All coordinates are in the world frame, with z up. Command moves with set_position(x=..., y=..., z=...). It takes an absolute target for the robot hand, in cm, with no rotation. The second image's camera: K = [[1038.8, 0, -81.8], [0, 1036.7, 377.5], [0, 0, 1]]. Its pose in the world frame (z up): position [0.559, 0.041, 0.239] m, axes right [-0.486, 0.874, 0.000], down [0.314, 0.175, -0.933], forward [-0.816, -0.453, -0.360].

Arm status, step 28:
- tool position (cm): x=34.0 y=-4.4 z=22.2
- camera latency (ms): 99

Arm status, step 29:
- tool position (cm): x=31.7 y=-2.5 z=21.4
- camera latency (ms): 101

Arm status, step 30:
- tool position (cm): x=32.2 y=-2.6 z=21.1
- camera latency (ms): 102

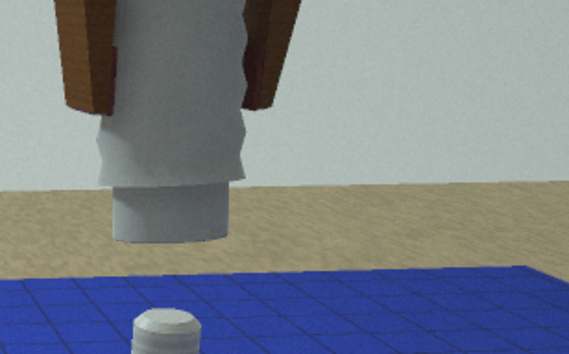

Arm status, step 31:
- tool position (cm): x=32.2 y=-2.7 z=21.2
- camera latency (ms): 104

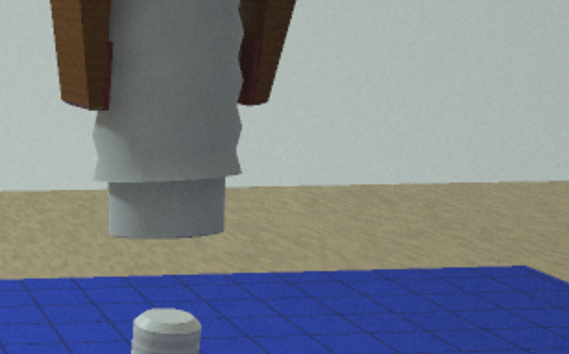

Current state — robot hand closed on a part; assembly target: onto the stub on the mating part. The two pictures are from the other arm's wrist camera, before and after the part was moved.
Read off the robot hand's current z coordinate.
21.2
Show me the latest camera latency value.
104 ms
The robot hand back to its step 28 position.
set_position(x=34.0, y=-4.4, z=22.2)
